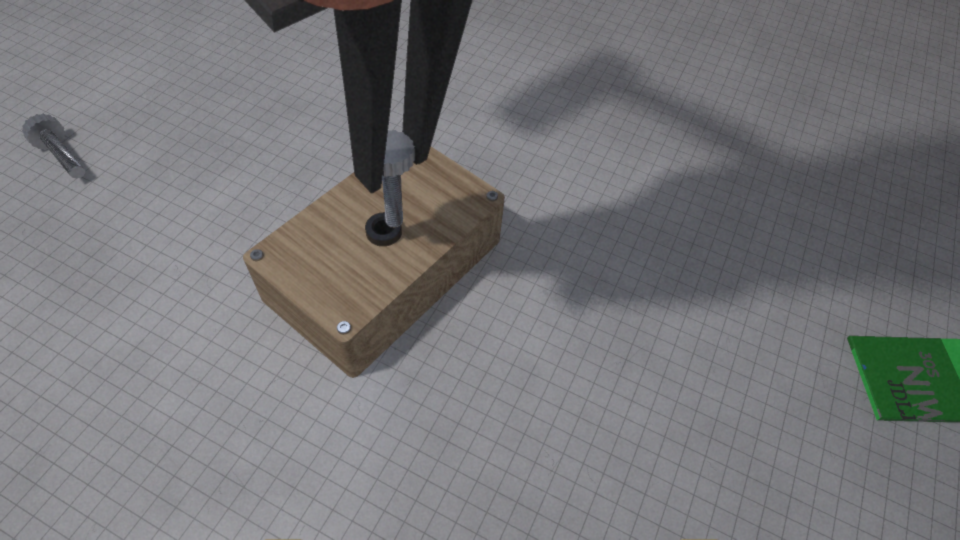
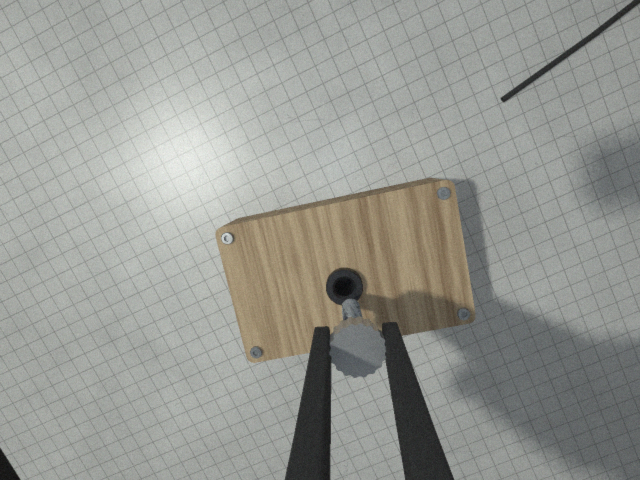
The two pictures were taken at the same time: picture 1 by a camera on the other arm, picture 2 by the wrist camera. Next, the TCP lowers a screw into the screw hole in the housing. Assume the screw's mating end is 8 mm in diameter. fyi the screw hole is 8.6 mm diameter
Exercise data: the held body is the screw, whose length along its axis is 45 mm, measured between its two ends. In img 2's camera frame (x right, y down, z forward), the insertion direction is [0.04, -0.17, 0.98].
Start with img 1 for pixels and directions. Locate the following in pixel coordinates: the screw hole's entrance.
(383, 225)
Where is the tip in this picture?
(394, 221)
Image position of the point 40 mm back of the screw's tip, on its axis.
(390, 156)
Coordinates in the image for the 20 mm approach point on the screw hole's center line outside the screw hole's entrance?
(379, 197)
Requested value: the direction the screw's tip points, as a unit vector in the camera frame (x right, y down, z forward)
[-0.07, 0.58, 0.81]
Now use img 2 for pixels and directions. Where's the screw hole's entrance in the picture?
(344, 288)
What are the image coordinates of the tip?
(350, 306)
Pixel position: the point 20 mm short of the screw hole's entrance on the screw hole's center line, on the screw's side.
(345, 302)
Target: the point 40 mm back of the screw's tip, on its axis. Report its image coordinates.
(356, 344)
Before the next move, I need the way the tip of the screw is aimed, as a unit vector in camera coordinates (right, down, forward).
[0.02, -0.17, 0.99]
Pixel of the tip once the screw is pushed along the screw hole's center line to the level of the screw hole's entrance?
(350, 301)
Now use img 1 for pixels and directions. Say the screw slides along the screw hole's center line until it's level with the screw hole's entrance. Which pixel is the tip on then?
(395, 231)
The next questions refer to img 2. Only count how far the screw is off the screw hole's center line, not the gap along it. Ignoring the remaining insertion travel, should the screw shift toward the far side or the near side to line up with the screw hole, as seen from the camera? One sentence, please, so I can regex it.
It should shift toward the near side.
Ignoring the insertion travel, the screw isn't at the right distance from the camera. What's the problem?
It's too far from the camera.
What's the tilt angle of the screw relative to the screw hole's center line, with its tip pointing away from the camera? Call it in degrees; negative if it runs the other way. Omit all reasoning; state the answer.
0
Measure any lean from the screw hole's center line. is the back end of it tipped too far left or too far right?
right
